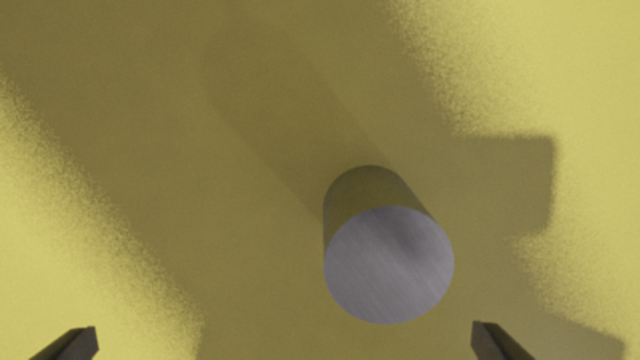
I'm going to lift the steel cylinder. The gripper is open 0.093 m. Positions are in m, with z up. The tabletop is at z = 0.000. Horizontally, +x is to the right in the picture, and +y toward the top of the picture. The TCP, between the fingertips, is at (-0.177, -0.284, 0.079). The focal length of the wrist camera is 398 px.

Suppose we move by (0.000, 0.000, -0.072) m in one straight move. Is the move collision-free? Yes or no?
No

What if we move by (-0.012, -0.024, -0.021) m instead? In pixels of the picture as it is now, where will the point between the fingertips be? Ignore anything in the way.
(255, 357)

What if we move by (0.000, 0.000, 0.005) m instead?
(282, 349)

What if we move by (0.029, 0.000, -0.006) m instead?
(396, 320)

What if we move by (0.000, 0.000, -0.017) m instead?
(289, 298)
